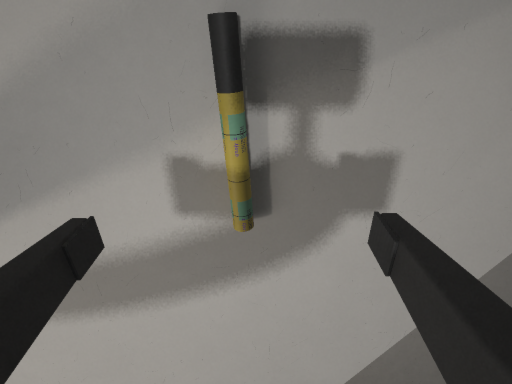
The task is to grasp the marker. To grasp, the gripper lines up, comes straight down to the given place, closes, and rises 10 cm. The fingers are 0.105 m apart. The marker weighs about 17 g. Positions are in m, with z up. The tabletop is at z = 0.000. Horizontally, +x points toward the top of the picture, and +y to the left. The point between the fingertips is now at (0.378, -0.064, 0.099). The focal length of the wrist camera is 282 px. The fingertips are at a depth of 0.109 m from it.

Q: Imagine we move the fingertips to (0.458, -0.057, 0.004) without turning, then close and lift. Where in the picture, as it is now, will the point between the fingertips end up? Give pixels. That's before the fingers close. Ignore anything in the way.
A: (229, 7)

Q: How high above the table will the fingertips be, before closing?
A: 0.004 m

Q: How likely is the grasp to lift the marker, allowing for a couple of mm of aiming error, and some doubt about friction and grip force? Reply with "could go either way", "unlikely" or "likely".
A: likely
